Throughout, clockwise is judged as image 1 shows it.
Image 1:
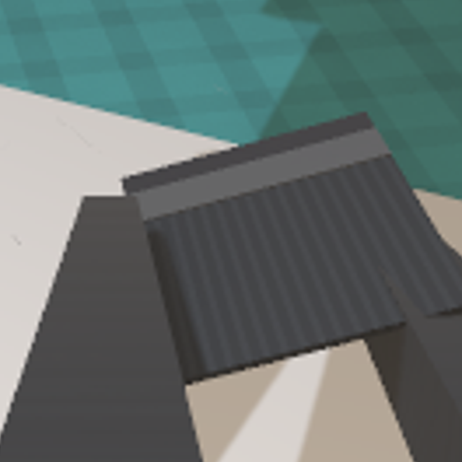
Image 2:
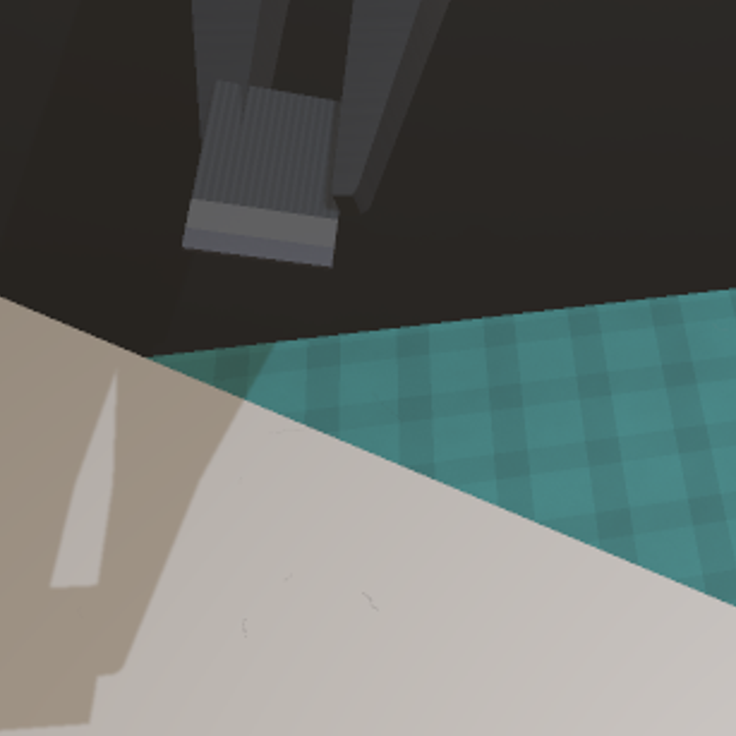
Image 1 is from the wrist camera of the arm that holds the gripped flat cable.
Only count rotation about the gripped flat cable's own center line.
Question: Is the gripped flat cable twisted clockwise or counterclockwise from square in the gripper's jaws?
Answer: counterclockwise
